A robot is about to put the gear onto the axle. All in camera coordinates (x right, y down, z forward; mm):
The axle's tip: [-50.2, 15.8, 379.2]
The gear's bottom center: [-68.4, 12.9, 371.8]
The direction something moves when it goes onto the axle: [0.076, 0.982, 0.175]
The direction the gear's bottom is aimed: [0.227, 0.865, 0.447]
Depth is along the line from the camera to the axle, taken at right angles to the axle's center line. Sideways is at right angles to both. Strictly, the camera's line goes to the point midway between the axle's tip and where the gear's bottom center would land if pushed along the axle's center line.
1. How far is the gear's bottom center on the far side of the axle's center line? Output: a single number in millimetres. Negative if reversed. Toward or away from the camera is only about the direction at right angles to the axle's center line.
-3.5

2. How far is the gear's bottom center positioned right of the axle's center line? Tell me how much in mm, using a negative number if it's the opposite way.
-18.8

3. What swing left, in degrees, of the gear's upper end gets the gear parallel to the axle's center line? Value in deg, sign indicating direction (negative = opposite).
-12

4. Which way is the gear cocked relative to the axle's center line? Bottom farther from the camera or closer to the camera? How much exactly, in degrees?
15 degrees farther
